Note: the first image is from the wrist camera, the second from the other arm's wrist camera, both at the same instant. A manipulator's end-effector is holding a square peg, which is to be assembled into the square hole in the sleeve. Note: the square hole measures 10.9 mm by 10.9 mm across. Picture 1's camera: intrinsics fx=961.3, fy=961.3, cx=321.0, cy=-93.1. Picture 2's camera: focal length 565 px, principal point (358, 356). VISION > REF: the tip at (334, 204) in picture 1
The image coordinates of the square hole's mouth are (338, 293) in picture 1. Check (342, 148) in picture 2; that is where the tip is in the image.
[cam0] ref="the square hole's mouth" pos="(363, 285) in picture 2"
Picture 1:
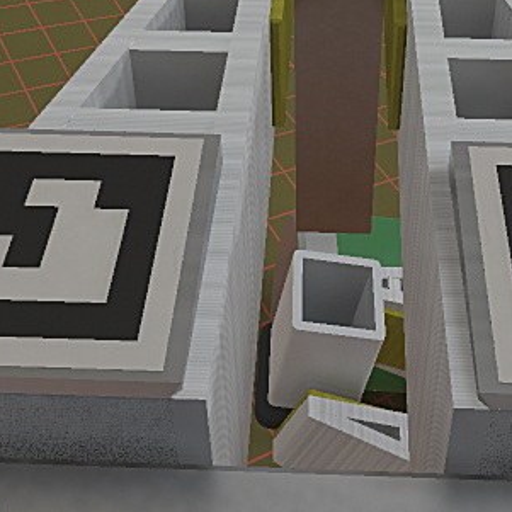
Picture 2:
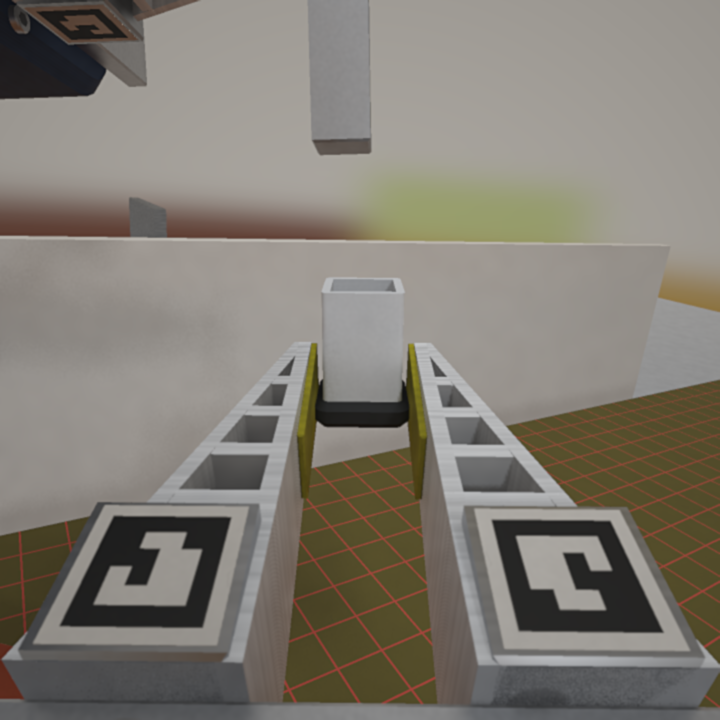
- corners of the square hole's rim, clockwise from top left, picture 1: (302, 257), (372, 266), (376, 330), (301, 321)
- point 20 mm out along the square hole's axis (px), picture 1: (369, 201)
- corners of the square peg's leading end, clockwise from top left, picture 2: (314, 142), (368, 141), (369, 153), (320, 155)
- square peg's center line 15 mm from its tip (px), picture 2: (340, 56)
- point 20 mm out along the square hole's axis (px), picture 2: (364, 163)
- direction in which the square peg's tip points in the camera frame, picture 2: [0.02, 0.99, 0.12]
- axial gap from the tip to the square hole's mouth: 22.5 mm
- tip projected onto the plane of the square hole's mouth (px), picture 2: (343, 278)
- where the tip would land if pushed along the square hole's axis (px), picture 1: (300, 309)
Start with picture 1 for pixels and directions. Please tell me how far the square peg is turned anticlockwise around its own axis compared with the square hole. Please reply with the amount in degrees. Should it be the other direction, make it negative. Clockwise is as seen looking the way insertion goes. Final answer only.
-1.8
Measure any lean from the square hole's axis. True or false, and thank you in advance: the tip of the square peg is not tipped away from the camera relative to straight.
False
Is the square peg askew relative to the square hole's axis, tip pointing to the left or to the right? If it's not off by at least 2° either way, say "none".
right
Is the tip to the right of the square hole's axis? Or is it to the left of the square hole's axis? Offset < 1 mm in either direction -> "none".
left
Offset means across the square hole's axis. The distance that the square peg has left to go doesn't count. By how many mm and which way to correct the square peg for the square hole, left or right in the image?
4.4 mm right
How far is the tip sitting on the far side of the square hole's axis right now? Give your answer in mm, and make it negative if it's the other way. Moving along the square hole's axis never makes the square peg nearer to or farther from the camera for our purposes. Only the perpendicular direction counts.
-5.0
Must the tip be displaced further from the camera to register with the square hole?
yes
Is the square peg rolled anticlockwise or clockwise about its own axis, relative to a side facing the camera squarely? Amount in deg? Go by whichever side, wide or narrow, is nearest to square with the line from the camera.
0.0°
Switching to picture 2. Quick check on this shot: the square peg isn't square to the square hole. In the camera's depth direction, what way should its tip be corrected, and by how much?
Away from the camera, 11.5°
